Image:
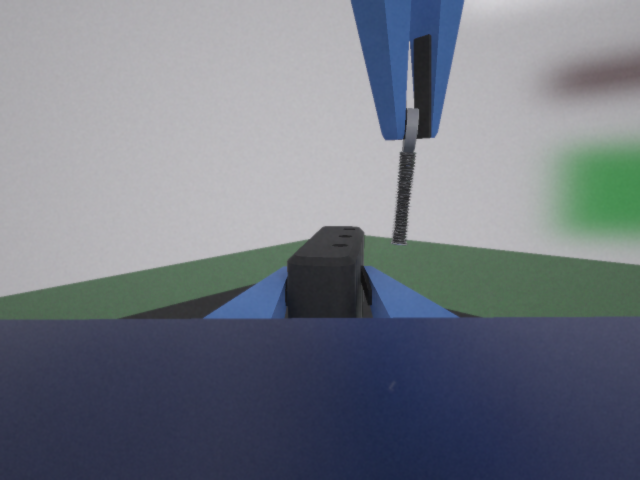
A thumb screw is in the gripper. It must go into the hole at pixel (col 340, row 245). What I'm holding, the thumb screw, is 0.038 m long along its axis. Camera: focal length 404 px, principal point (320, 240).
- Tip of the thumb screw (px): (398, 244)
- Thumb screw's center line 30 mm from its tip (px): (409, 140)
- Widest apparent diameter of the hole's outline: 16 px
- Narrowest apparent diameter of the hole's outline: 3 px
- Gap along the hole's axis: 3.9 mm
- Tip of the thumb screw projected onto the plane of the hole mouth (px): (398, 257)
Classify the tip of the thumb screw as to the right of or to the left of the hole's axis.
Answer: Right
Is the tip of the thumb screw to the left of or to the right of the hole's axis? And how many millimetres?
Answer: Right, 18.3 mm
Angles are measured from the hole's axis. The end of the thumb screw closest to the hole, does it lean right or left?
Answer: It leans left.
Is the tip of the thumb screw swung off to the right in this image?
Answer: No.
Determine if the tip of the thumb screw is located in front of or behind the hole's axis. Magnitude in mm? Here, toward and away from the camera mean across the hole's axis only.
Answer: In front, 17.1 mm
